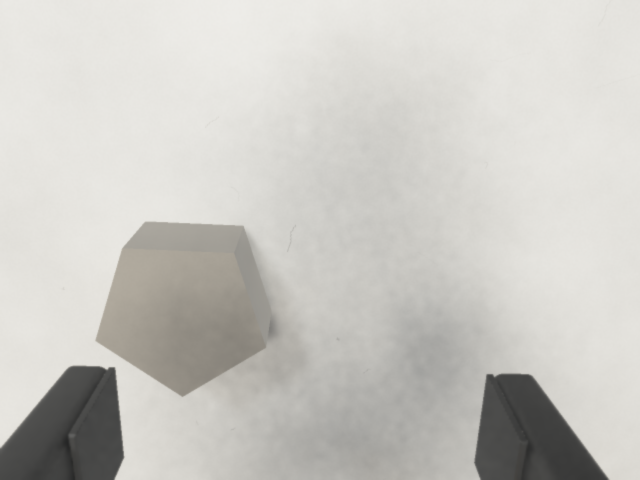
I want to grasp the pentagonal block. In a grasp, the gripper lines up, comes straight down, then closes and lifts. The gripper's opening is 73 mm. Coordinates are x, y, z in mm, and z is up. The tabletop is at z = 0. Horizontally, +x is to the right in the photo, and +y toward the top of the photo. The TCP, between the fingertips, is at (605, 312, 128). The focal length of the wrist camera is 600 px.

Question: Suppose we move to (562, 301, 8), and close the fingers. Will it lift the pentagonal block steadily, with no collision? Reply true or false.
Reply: true

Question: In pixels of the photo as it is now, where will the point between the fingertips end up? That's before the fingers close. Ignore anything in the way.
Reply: (200, 255)

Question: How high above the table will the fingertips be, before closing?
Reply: 8 mm
